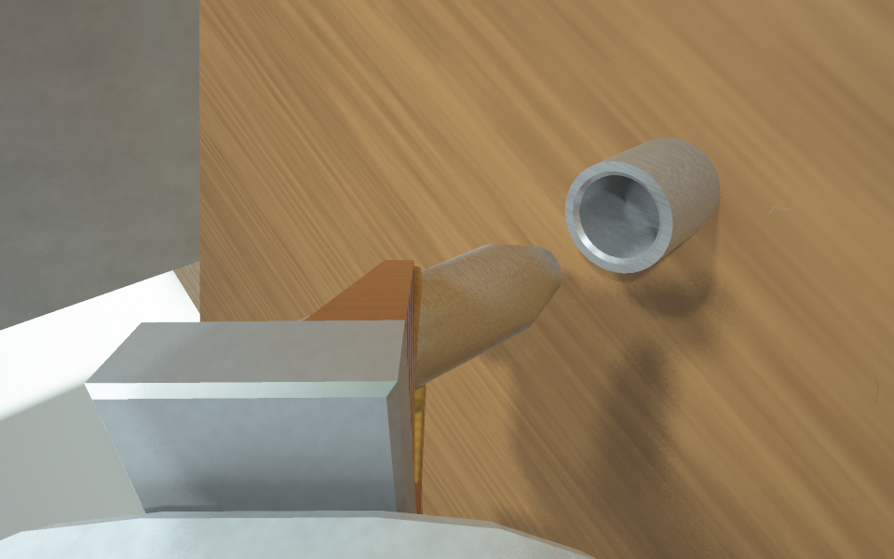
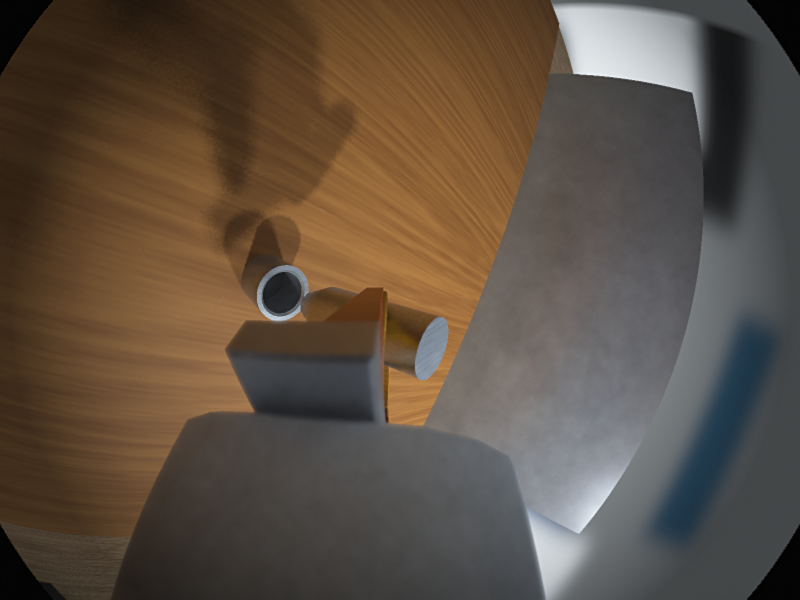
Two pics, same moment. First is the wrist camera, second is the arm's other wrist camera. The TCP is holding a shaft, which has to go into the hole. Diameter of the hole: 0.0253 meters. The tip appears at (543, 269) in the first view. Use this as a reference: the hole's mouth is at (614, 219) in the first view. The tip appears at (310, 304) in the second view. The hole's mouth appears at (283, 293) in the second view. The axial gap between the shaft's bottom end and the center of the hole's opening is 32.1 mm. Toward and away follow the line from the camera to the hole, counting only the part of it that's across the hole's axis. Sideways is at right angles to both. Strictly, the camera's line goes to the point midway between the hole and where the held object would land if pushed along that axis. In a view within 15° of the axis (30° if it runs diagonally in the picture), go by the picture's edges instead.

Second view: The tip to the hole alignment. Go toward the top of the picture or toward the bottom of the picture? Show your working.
Tip at (310, 304), hole at (283, 293)
Gap along the axis ≈ 32.1 mm
Pushed straight in, it lands at (284, 286)
Its miss has a component of 6.8 px toward the top of the picture
Scale that way ≈ 1.6 px/mm
Offset = 6.8 / 1.6 = 4.2 mm
So: down

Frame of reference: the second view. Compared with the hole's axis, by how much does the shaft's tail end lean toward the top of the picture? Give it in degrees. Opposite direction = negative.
3
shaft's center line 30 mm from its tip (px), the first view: (449, 313)
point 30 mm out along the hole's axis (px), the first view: (554, 254)
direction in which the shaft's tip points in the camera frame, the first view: [0.82, -0.35, 0.46]
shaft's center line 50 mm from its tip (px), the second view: (393, 335)
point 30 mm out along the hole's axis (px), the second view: (307, 311)
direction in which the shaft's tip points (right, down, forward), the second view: [-0.81, -0.22, 0.54]
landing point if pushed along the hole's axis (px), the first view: (608, 230)

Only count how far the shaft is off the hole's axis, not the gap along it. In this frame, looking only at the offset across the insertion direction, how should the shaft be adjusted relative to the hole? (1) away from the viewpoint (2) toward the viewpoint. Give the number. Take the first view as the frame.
2

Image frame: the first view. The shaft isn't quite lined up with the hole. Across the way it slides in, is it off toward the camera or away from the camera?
away

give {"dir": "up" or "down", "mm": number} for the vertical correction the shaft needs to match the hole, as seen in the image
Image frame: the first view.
{"dir": "up", "mm": 2.0}

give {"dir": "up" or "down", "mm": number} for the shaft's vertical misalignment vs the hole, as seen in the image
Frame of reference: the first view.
{"dir": "down", "mm": 2.0}
